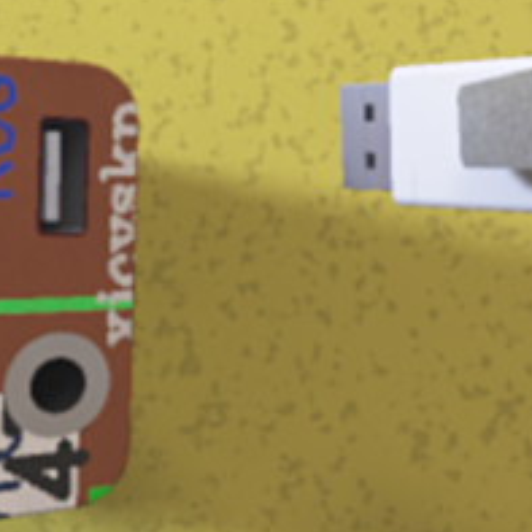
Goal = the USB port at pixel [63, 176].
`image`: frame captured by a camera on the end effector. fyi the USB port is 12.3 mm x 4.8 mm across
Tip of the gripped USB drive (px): (356, 136)
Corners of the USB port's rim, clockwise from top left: (43, 119), (86, 121), (83, 232), (40, 232)
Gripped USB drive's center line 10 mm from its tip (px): (409, 136)
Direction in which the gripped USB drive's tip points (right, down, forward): [-0.68, -0.03, 0.73]

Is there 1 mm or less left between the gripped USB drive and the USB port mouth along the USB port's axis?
No
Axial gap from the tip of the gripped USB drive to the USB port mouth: 14.1 mm
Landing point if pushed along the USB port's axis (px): (294, 138)
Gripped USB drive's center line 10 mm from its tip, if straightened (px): (405, 135)

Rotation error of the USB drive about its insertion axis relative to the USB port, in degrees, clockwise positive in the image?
-4

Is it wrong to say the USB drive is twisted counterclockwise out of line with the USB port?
No

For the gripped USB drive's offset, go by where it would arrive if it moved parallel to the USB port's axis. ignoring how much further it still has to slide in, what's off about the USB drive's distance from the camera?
it's too far

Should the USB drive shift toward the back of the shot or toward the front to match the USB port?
Toward the front
